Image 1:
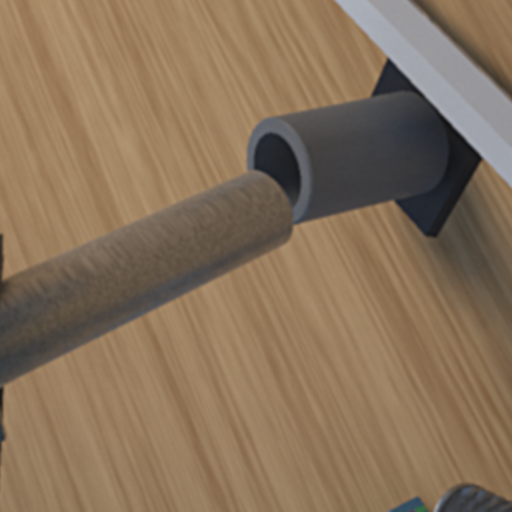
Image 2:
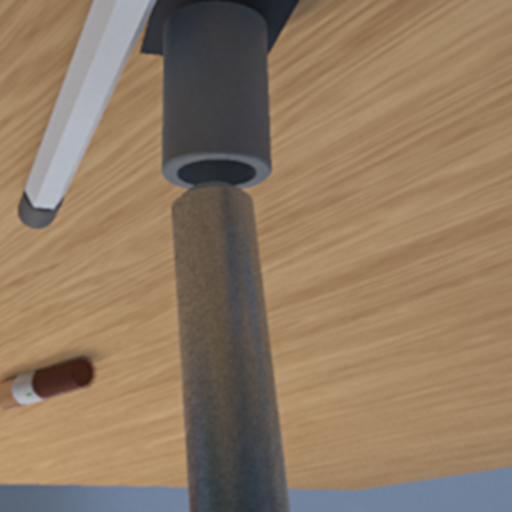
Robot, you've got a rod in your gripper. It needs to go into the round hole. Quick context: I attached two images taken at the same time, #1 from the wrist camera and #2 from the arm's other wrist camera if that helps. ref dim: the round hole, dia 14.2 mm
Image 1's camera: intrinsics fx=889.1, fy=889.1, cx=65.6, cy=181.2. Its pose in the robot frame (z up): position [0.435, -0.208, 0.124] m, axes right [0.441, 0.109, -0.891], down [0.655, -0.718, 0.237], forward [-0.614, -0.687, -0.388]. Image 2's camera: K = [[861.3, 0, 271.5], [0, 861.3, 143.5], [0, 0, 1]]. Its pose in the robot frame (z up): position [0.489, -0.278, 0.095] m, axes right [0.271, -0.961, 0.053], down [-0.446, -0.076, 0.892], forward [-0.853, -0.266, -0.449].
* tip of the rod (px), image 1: (272, 204)
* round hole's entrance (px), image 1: (276, 172)
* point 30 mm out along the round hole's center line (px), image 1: (123, 206)
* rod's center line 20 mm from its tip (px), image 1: (176, 249)
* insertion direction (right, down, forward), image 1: [0.92, -0.19, 0.34]
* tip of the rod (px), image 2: (211, 196)
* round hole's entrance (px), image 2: (216, 173)
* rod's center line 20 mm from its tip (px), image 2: (221, 311)
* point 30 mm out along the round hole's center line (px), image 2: (218, 345)
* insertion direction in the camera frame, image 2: [-0.03, -0.92, 0.39]
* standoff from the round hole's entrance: 8 mm
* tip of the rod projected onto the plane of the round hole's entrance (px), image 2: (211, 153)
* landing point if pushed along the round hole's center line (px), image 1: (310, 195)
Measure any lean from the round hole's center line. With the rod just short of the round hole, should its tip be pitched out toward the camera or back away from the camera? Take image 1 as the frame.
Out toward the camera
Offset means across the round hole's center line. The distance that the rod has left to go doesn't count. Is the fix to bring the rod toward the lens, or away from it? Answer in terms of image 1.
Away from the lens, 8 mm.
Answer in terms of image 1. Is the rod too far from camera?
No
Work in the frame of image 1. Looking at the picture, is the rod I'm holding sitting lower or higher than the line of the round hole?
lower
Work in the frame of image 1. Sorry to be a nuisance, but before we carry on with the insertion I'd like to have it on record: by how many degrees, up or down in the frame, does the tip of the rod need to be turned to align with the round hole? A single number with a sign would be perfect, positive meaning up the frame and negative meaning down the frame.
-9°
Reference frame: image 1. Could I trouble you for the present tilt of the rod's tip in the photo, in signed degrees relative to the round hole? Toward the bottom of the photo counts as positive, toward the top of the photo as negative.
-9°
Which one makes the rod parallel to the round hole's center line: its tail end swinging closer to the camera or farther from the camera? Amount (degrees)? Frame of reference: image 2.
10° farther
